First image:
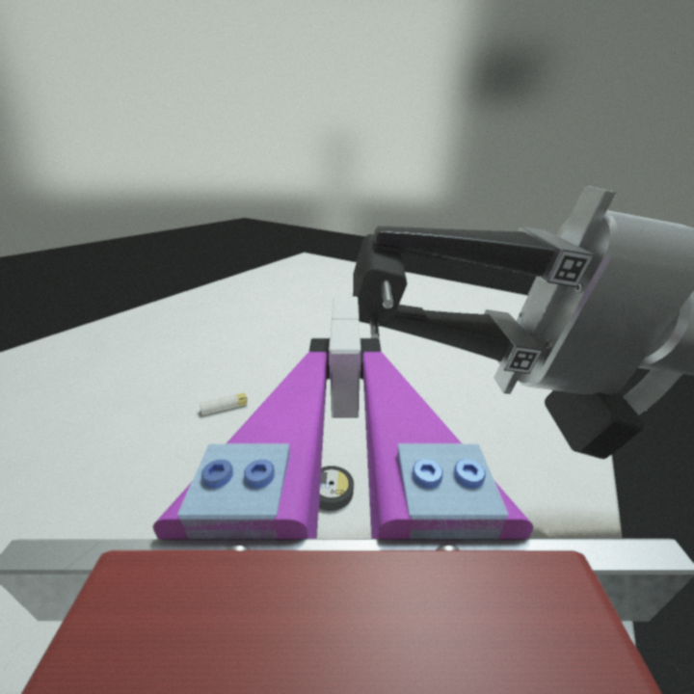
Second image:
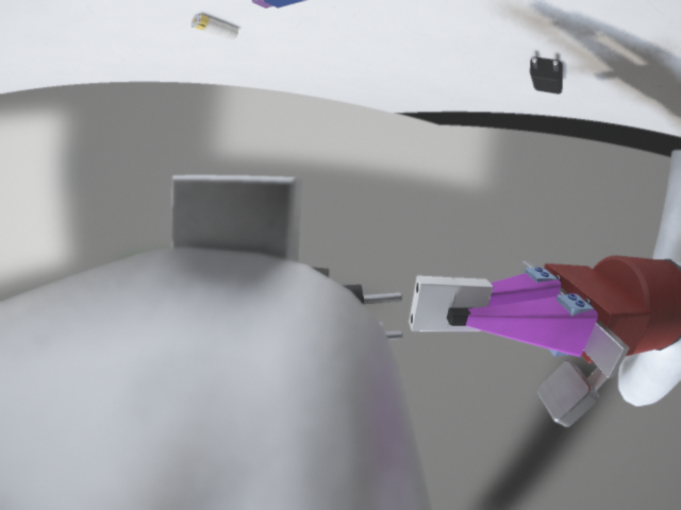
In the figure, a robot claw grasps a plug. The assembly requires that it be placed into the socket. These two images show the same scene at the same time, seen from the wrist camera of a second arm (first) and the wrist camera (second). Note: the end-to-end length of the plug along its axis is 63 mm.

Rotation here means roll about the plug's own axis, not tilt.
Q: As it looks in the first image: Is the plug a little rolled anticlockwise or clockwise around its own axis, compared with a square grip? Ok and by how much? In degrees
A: Clockwise, 5°

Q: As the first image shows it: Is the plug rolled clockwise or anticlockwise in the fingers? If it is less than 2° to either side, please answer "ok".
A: Clockwise
